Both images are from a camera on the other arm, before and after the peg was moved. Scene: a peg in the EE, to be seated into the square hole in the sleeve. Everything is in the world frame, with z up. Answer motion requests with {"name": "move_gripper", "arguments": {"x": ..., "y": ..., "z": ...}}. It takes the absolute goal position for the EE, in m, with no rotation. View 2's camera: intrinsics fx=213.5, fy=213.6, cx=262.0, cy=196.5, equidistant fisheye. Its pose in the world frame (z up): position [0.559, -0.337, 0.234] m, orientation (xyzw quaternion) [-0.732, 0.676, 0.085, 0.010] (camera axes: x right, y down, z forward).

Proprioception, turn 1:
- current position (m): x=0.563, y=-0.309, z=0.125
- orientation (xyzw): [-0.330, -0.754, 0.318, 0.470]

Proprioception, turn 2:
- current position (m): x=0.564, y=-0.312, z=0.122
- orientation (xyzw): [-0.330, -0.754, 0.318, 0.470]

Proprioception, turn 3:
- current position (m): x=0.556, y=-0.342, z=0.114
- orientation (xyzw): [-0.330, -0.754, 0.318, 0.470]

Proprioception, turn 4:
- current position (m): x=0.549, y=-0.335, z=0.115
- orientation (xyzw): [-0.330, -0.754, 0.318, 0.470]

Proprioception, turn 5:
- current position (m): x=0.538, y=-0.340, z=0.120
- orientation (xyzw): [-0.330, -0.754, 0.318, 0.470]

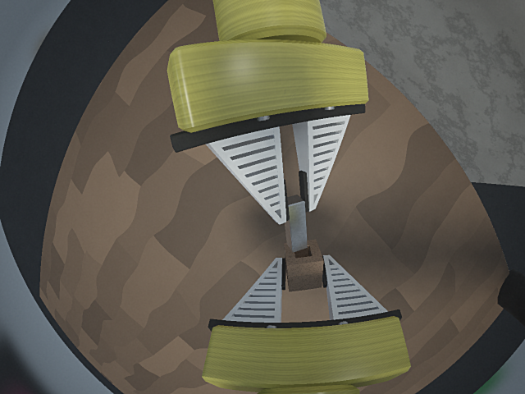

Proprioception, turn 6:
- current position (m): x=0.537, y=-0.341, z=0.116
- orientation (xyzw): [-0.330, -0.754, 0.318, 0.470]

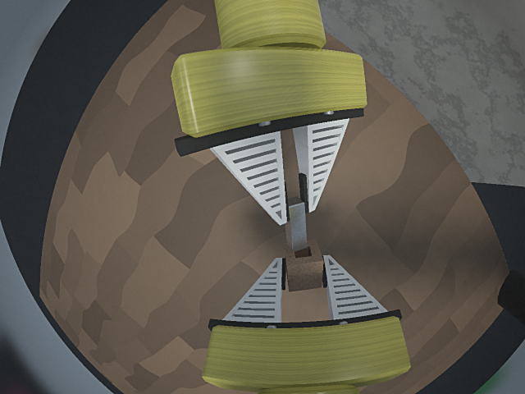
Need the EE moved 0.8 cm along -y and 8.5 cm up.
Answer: {"name": "move_gripper", "arguments": {"x": 0.537, "y": -0.349, "z": 0.201}}
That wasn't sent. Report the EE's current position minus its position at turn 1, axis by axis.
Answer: x=-0.026, y=-0.032, z=-0.009
